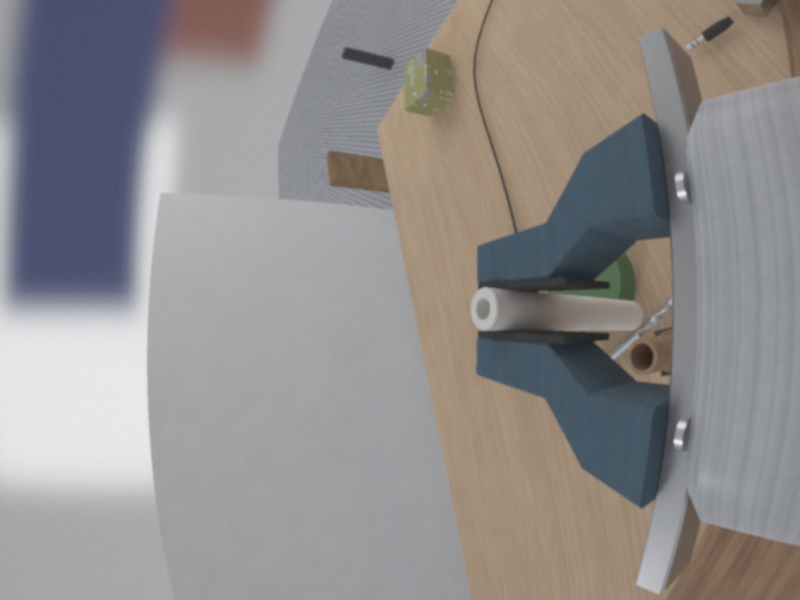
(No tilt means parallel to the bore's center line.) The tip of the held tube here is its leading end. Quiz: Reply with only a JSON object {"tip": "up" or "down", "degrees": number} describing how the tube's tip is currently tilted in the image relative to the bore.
{"tip": "down", "degrees": 2}
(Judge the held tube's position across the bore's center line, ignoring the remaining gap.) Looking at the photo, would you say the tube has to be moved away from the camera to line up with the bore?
Yes
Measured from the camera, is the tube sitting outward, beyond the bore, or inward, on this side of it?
Inward
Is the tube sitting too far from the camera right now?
No
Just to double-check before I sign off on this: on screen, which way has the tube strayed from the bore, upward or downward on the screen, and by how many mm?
Upward, 13.4 mm
